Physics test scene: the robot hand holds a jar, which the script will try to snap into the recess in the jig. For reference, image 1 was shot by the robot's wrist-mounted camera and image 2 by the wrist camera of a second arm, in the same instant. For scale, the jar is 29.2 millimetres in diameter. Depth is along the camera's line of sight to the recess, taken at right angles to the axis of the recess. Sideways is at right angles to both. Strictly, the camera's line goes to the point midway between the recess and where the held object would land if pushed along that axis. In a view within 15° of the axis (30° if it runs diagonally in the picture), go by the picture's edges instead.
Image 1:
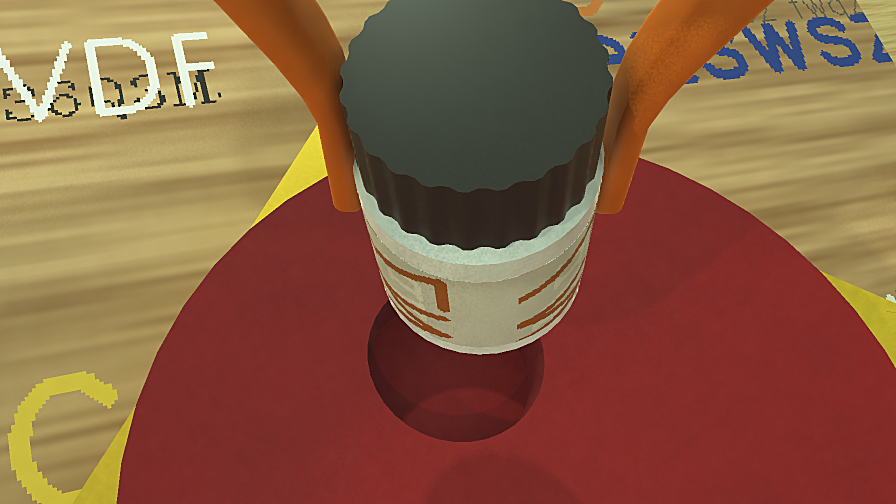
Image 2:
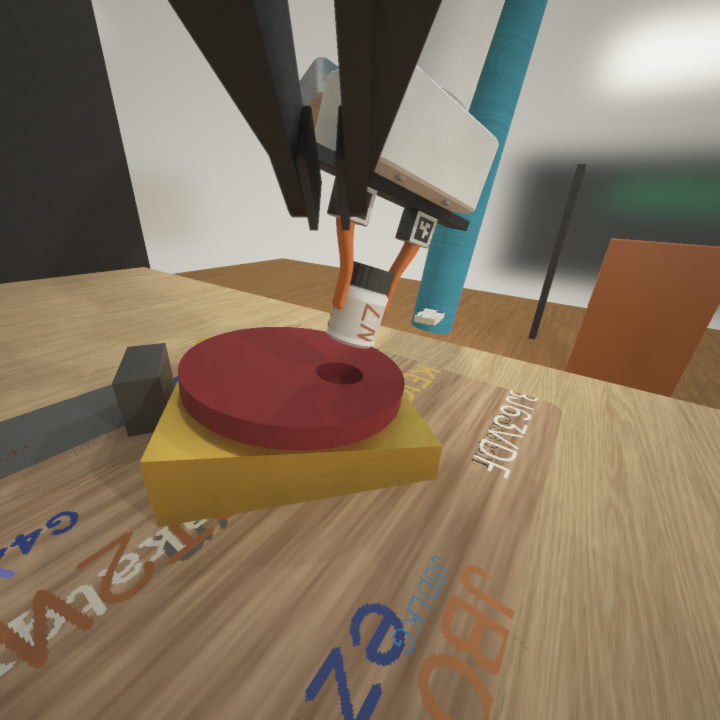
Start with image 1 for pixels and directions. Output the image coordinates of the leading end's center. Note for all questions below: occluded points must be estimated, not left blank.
(481, 265)

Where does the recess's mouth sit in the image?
(457, 354)

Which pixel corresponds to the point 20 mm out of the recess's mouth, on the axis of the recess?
(479, 302)

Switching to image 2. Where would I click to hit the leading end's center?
(349, 340)

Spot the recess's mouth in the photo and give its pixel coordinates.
(339, 372)

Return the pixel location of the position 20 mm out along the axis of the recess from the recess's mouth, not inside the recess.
(343, 343)

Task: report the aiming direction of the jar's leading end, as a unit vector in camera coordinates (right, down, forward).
[-0.29, 0.93, 0.24]

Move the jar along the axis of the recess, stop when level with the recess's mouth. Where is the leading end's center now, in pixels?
(343, 375)

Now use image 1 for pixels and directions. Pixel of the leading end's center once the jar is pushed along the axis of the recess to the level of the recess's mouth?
(455, 329)

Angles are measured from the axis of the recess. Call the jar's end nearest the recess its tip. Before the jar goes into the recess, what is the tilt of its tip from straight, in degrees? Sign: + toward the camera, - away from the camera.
-7°

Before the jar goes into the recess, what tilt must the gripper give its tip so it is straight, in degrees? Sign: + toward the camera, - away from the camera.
+7°

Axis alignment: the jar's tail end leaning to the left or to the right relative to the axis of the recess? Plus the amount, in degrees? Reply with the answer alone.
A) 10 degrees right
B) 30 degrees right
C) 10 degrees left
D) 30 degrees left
C

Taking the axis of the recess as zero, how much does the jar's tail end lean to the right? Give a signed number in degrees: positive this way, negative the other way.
-10

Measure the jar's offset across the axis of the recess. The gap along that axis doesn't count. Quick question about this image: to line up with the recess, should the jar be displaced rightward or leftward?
It should be displaced rightward.

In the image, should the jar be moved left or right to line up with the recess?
Right

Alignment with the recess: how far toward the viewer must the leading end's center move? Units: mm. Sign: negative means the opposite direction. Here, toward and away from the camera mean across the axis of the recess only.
+4.1

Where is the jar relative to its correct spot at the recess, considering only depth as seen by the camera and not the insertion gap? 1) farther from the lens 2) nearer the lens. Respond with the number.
1
